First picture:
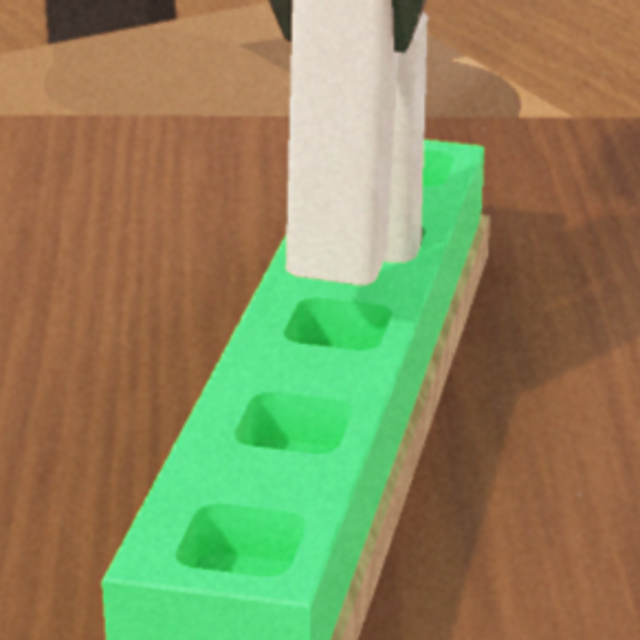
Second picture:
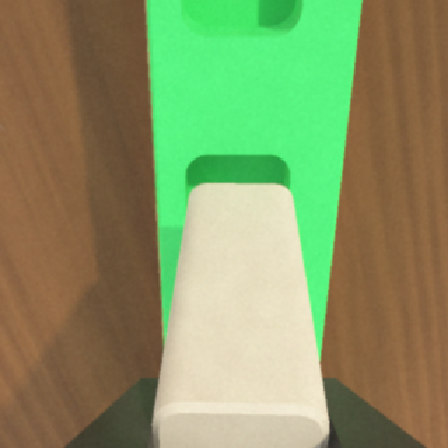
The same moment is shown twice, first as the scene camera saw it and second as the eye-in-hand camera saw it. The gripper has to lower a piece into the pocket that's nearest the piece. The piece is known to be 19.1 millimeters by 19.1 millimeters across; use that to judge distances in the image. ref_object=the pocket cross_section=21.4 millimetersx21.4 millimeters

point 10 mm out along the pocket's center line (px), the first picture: [338, 282]
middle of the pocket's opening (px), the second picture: [237, 206]
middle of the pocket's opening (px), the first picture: [338, 323]
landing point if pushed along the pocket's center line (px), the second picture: [237, 201]
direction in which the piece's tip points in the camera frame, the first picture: [-0.09, 0.82, 0.56]
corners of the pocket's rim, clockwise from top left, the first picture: [301, 295], [396, 306], [377, 352], [278, 341]
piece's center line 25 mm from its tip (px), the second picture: [239, 297]
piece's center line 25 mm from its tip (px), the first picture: [341, 154]
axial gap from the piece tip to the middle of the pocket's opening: 15.4 mm
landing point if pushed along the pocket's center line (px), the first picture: [337, 325]

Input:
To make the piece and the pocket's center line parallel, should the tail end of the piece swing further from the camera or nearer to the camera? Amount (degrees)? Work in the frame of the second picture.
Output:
0.0°
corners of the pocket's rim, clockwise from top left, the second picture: [184, 154], [292, 154], [285, 254], [186, 254]

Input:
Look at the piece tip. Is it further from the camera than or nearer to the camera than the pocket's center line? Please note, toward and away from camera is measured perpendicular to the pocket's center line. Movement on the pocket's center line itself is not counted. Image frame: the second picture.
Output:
nearer

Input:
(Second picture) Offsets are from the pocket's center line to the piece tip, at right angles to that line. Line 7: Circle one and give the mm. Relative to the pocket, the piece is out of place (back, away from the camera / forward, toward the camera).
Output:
Forward, toward the camera, 1.2 mm
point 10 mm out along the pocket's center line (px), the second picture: [238, 226]
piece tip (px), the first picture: [337, 262]
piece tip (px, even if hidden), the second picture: [239, 232]

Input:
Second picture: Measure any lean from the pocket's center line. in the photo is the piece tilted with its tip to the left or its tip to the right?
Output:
right

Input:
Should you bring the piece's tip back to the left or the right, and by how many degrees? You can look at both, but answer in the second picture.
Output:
The left, 1.9°
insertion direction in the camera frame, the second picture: [0.00, -0.61, 0.79]
